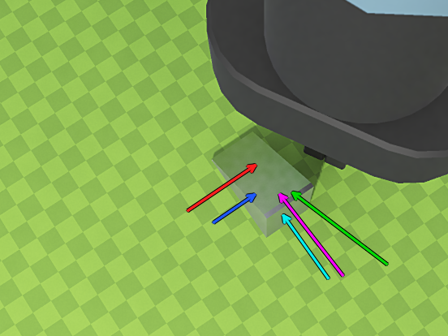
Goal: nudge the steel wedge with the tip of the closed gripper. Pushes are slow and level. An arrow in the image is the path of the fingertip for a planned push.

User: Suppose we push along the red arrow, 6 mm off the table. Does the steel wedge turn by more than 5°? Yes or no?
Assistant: Yes
